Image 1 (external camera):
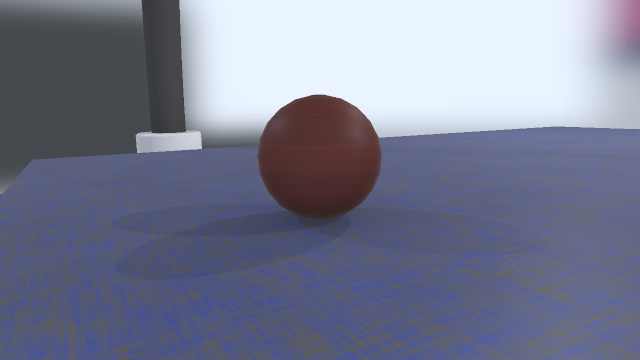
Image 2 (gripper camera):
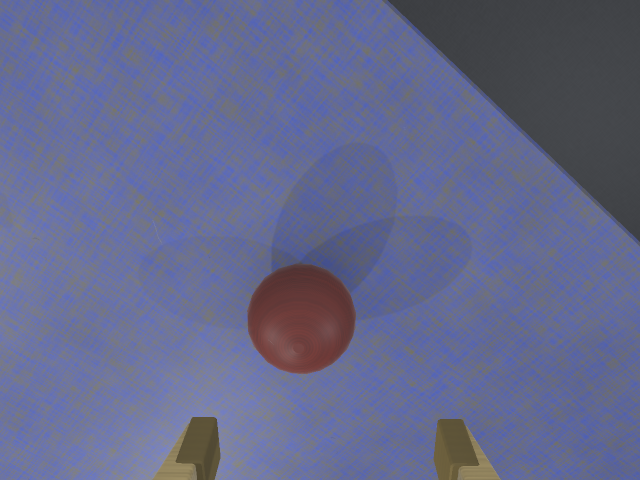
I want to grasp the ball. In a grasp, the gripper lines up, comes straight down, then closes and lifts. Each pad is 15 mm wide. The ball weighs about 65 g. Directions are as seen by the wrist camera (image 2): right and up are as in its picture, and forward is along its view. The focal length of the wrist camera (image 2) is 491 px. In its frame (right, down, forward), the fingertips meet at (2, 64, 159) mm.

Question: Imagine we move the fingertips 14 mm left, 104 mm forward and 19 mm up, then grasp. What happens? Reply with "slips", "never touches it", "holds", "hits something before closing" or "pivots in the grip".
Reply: holds

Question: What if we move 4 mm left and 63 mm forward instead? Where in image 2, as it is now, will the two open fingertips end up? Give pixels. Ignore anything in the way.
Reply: (238, 381) and (392, 382)
